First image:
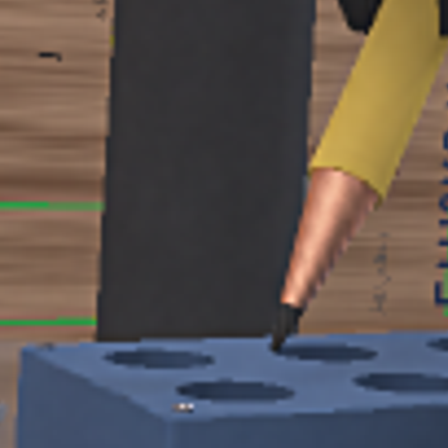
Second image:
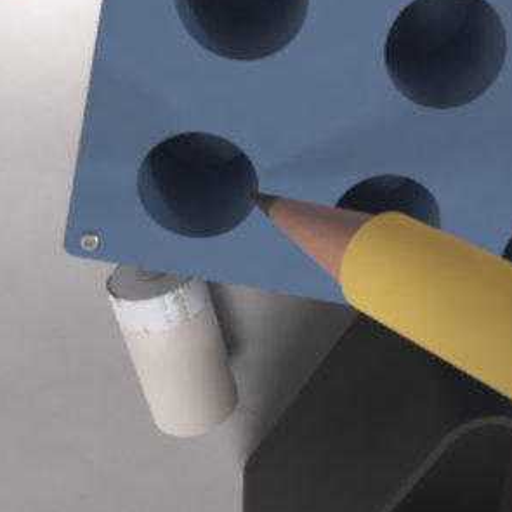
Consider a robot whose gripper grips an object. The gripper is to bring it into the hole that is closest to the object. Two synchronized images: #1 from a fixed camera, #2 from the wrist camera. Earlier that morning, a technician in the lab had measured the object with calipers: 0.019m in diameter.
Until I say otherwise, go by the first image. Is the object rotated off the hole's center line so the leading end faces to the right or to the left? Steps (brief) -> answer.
Leading end at [273, 350]
50 mm back along its center line: [356, 160]
If it were straight, that would be at [285, 127]
The difference has a component of 74.3 px to the right
At about 4.36 px/mm, that's 74.3 / 4.36 = 17.0 mm
Its back end leans asin(17.0 / 50) = 20° that way, so its leading end points to the left
Answer: Left
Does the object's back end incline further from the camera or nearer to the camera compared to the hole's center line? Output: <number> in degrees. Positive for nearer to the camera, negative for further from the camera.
-28
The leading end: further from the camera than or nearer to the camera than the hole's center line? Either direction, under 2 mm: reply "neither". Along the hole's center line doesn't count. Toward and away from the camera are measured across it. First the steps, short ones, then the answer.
The first image: leading end at [273, 350], hole at [235, 391]
The second image: leading end at [252, 195], hole at [198, 186]
Let g be the gap along the axis, d the offset away from the first image's camera, and s the offset to the right in the first image
s ≈ 7.9 mm
In the first image it looks 9.2 mm out along the axis: 0.98 g + 0.17 d = 9.2
In the second image it looks 0.7 mm out along the axis: 0.47 g - 0.75 d + 0.47 s = 0.7
Solving: g = 7.8 mm, d = 8.9 mm
Answer: Further
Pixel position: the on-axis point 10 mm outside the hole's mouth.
[238, 345]
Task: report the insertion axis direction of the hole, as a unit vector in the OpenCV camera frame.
[-0.05, 1.00, -0.02]
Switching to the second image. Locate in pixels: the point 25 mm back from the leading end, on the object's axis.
[322, 231]
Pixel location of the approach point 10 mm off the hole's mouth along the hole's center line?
[196, 208]
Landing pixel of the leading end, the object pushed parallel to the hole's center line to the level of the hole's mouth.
[252, 178]
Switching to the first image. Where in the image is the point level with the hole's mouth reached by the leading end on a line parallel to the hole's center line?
[271, 385]
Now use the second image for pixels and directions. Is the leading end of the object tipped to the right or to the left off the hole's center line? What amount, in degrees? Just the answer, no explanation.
32° left
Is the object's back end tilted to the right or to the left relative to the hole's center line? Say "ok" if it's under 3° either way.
Right
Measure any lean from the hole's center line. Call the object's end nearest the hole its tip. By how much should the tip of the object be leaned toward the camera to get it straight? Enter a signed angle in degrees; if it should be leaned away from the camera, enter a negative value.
11°
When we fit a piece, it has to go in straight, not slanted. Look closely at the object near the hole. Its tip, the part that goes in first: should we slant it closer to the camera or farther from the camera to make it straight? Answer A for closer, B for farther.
A
